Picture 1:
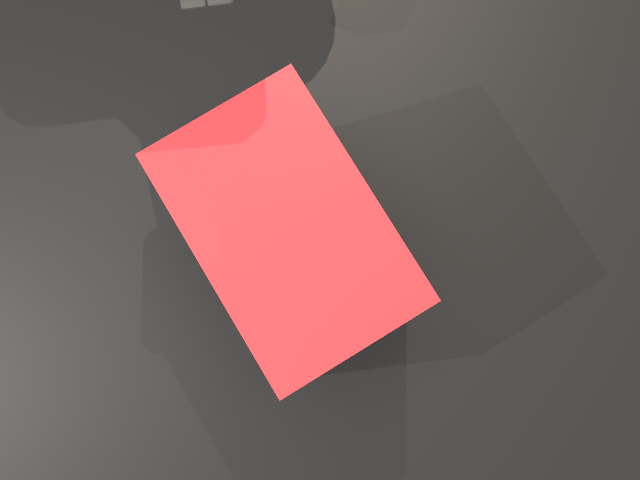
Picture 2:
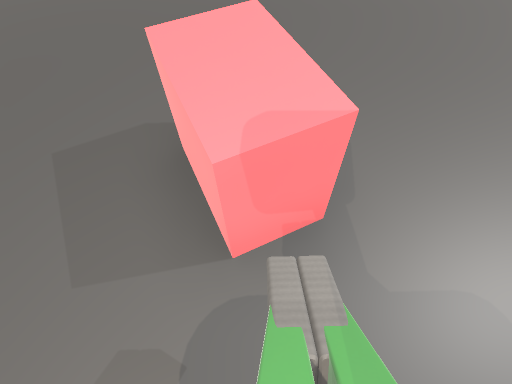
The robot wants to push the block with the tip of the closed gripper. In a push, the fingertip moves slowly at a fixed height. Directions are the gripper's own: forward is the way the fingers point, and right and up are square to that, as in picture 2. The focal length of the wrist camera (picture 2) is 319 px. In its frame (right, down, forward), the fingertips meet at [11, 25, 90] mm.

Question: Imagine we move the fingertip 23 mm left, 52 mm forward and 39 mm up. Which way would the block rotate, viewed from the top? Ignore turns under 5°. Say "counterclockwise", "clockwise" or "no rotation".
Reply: clockwise
